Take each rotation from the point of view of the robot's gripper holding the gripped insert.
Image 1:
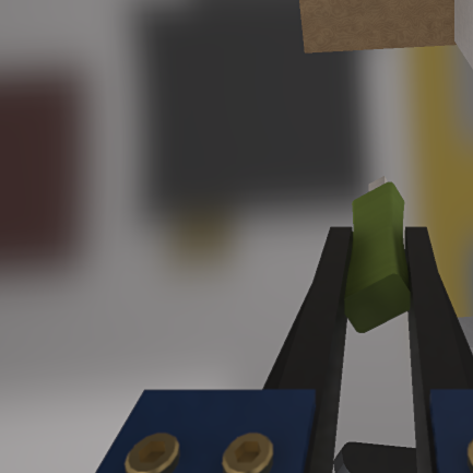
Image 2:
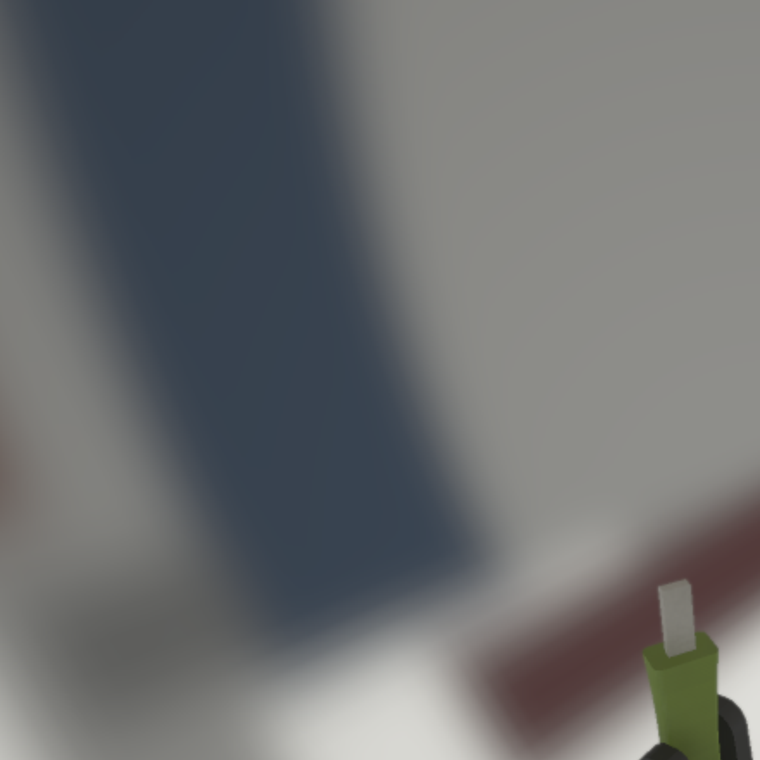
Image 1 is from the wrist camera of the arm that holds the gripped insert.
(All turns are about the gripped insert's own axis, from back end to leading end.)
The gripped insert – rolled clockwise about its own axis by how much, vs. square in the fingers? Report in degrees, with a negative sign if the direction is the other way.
-29.7
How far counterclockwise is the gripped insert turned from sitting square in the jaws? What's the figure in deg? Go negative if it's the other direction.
29.7
